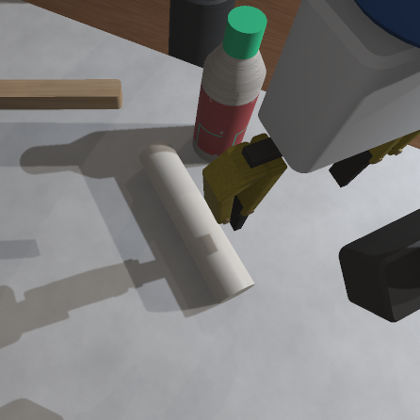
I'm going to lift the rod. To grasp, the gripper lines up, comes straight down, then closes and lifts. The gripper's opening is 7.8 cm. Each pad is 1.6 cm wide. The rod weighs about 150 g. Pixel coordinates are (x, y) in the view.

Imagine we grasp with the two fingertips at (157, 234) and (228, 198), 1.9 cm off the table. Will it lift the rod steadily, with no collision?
Yes.
